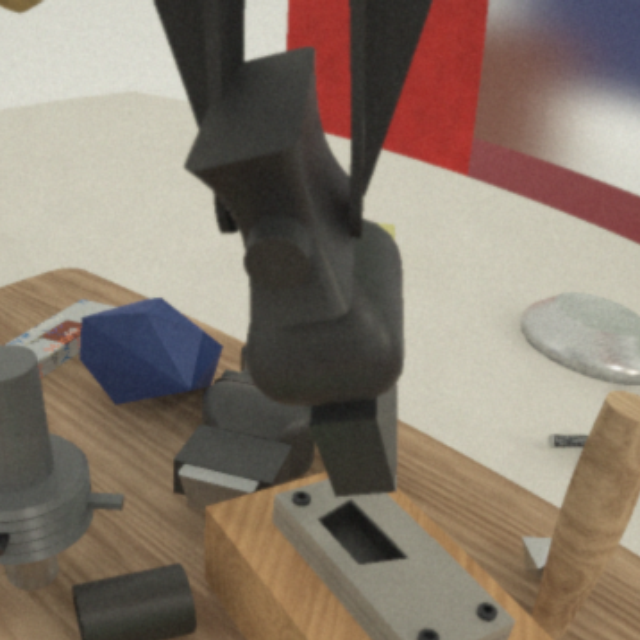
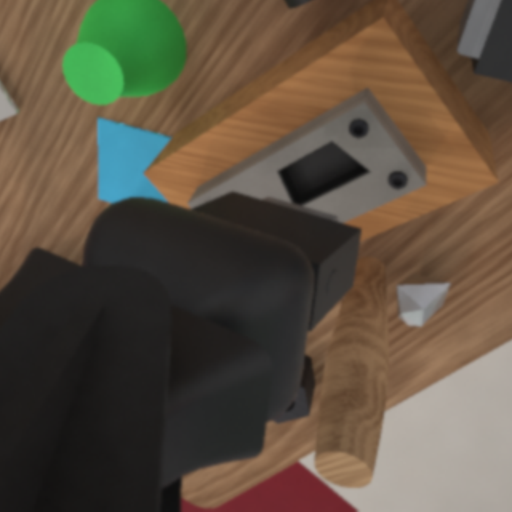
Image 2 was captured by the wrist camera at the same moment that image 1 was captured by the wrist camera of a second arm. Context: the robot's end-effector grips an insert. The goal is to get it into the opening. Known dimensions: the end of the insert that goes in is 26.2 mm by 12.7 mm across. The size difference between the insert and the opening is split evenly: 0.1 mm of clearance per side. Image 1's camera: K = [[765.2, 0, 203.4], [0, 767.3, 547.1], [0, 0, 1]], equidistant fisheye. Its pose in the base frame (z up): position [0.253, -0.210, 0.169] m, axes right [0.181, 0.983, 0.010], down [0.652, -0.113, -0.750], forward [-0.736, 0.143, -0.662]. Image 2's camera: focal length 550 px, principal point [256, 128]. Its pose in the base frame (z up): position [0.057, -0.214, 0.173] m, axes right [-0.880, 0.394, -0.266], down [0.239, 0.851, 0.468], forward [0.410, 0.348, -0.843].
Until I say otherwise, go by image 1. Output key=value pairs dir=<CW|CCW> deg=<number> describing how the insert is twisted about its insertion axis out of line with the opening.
dir=CW deg=38

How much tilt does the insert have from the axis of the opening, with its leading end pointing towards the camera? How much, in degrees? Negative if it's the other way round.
-17

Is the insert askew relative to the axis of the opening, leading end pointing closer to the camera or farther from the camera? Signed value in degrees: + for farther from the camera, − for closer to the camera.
17
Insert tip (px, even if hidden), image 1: [373, 455]
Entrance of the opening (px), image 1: [358, 534]
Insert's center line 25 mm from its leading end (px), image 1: [351, 381]
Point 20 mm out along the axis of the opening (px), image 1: [369, 473]
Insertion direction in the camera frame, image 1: [-0.01, 0.75, 0.66]
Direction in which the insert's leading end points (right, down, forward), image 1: [0.35, 0.57, 0.75]
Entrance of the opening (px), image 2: [317, 174]
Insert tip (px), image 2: [300, 228]
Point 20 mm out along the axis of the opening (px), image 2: [304, 215]
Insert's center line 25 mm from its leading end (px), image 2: [250, 262]
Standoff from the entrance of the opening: 26 mm
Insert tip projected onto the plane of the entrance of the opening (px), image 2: [317, 174]
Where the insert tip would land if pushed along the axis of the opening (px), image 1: [359, 534]
